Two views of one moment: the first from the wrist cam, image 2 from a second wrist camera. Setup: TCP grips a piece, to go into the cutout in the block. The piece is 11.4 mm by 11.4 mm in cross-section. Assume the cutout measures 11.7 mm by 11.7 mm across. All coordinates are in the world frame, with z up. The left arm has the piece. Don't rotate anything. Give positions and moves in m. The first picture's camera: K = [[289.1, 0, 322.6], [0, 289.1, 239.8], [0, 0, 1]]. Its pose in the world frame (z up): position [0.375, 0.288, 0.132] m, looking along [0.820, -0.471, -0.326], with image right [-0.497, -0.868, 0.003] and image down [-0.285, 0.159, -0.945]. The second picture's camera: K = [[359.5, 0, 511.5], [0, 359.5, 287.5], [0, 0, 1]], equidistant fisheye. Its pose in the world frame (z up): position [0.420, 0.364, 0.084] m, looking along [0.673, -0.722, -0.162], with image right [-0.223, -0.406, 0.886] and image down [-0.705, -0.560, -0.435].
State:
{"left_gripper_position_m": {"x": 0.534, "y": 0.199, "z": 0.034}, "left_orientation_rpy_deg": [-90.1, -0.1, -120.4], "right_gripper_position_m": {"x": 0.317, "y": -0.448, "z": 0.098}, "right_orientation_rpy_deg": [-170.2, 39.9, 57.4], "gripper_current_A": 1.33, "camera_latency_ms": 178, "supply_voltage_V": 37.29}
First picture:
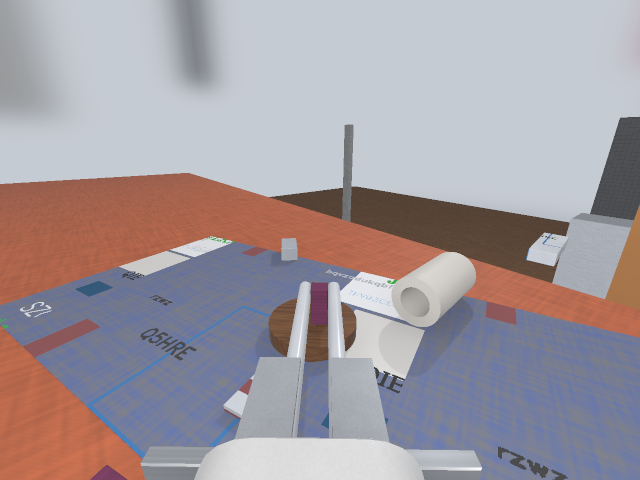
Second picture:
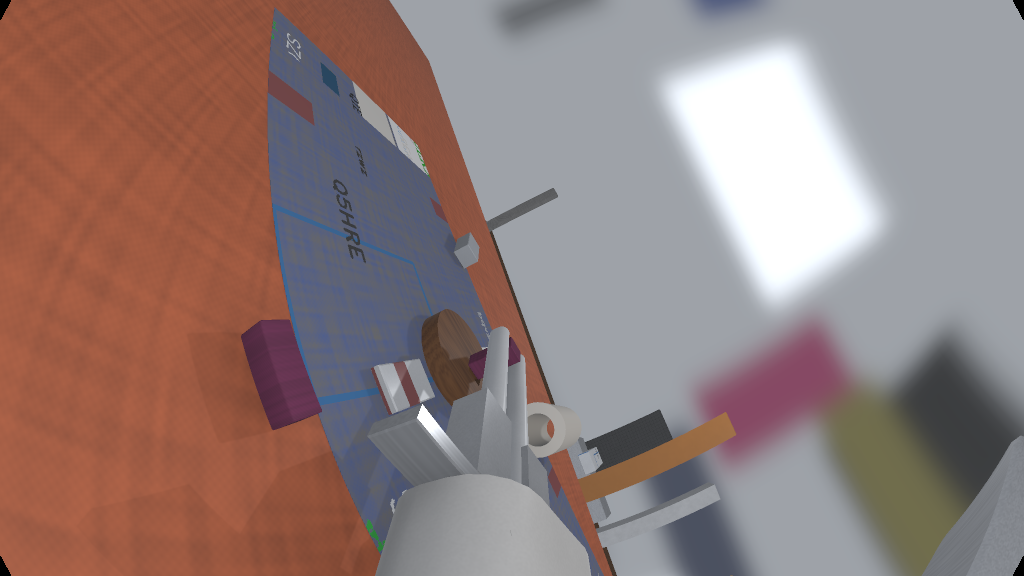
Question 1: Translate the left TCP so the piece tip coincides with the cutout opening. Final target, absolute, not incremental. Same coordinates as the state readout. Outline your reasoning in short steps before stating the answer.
Now at {"x": 0.534, "y": 0.199, "z": 0.034}
Move by {"x": -0.002, "y": -0.003, "z": -0.001}
x: 0.534 - 0.002 = 0.532
y: 0.199 - 0.003 = 0.196
z: 0.034 - 0.001 = 0.033
So: {"x": 0.532, "y": 0.196, "z": 0.033}
